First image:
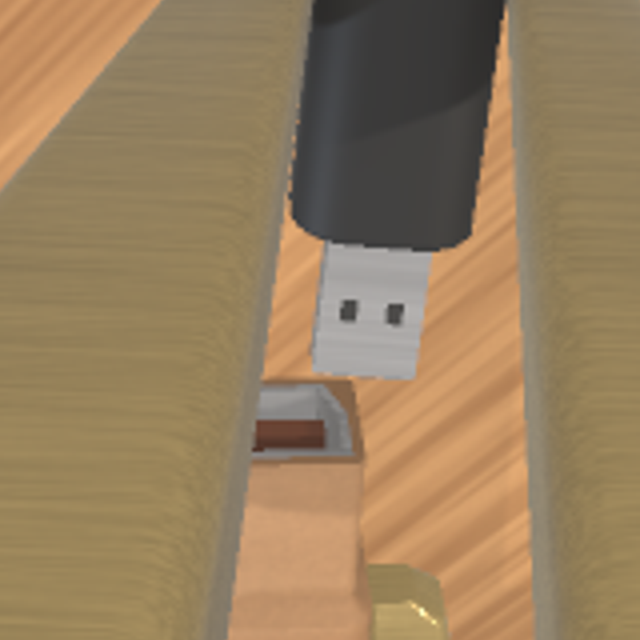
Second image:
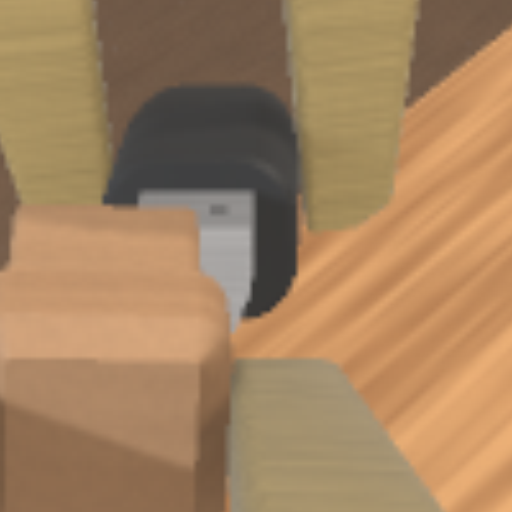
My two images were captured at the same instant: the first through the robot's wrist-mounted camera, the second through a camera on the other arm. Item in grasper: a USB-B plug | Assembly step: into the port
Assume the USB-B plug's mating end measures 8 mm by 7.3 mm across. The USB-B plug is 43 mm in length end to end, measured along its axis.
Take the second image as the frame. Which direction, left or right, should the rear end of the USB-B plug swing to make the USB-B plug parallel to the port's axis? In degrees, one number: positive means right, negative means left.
-4
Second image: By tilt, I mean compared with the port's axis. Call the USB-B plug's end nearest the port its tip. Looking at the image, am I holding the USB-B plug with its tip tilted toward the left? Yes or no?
Yes
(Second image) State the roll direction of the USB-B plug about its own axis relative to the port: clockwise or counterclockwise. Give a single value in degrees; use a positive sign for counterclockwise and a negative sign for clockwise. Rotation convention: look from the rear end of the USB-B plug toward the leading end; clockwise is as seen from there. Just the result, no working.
-4
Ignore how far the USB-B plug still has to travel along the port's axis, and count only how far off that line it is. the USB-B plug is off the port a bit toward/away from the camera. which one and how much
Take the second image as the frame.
away, 2 mm
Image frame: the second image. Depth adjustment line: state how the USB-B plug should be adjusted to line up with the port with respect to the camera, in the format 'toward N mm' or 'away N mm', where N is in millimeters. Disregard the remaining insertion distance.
toward 2 mm
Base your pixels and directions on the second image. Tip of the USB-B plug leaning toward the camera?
Yes
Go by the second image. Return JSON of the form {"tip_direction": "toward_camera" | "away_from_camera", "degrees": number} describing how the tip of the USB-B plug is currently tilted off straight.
{"tip_direction": "toward_camera", "degrees": 7}
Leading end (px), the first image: (360, 356)
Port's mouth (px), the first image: (285, 420)
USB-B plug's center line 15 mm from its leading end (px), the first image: (383, 182)
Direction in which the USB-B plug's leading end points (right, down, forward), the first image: [-0.13, 0.95, 0.29]
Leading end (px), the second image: (191, 282)
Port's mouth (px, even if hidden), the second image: (104, 286)
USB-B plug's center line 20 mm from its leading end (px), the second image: (203, 216)
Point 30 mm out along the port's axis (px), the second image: (108, 138)
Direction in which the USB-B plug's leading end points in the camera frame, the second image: [-0.06, 0.35, -0.94]
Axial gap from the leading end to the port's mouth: 5 mm
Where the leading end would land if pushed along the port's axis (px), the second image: (192, 310)
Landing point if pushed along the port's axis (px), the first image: (356, 407)
